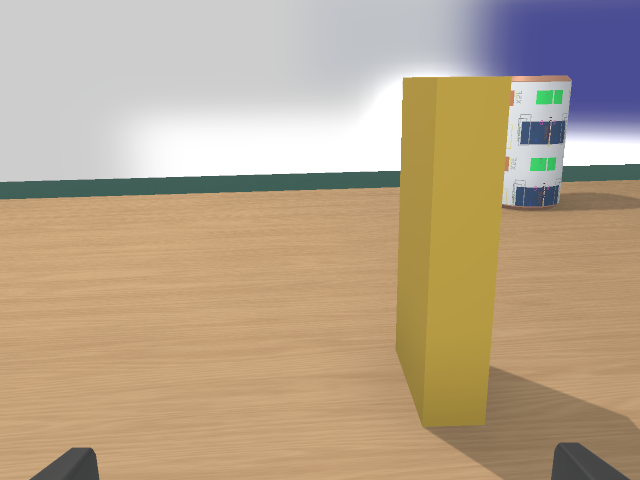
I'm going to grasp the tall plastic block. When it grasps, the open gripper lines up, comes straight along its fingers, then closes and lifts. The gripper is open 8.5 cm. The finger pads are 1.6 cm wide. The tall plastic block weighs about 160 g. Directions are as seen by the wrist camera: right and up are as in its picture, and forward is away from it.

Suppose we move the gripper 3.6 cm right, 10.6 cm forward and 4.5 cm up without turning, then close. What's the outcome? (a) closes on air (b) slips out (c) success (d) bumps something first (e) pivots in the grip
c

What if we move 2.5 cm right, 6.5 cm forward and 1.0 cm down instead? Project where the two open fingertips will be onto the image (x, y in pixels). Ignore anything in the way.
[265, 424] and [546, 421]

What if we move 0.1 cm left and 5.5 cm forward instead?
[170, 399] and [468, 396]

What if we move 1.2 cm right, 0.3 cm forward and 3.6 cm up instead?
[170, 290] and [608, 285]

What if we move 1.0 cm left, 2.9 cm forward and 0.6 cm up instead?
[104, 406] and [458, 402]
